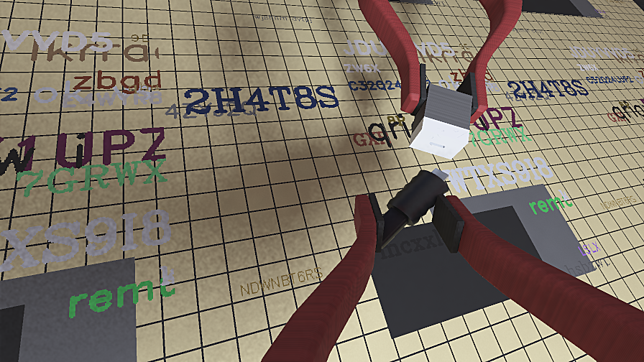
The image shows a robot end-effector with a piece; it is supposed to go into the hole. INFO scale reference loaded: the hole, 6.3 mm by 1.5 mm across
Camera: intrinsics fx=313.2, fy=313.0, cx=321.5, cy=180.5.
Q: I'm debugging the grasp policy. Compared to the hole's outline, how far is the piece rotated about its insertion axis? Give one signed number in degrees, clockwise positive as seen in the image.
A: -28°

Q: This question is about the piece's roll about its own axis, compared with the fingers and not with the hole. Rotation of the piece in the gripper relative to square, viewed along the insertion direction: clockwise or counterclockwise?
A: Counterclockwise

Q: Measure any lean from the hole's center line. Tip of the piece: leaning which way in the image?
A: Right

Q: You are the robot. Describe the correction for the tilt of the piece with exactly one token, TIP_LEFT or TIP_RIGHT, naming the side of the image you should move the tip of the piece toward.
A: TIP_LEFT

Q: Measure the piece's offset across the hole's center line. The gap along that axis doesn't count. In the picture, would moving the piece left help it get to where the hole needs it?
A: Yes
